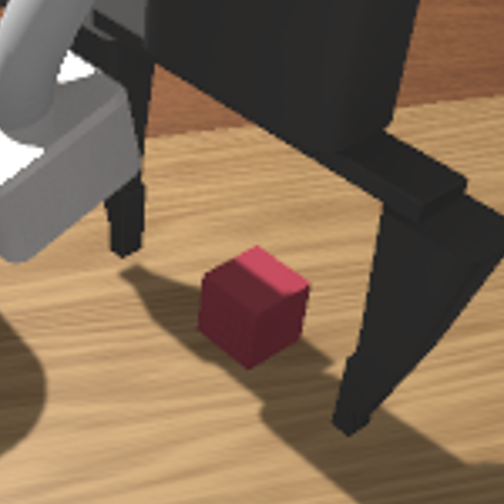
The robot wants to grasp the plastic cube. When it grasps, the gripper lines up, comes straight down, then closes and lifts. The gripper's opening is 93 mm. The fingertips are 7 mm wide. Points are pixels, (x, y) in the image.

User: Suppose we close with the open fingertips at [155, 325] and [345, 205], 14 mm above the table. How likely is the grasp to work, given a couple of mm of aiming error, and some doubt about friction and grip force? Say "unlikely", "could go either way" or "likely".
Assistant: could go either way
